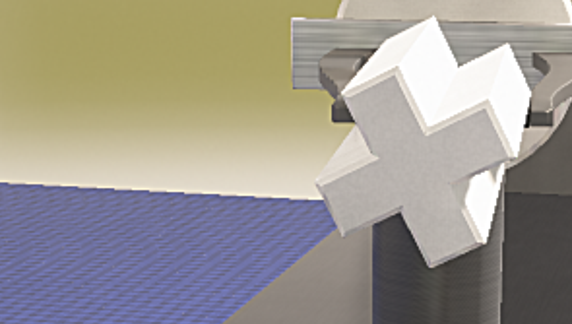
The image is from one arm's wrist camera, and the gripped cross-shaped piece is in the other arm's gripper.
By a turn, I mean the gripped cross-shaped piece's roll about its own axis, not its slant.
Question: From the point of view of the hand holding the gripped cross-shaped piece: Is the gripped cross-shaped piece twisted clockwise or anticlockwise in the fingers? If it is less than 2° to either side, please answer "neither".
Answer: clockwise

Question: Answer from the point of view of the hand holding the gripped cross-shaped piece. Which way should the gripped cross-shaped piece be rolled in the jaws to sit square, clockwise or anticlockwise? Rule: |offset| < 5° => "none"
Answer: anticlockwise
